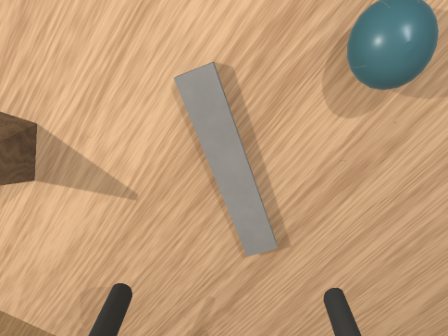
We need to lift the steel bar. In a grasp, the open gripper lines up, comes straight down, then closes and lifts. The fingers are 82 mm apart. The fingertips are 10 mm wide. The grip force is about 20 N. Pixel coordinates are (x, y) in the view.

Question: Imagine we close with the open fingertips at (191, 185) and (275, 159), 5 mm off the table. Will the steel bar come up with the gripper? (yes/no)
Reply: yes
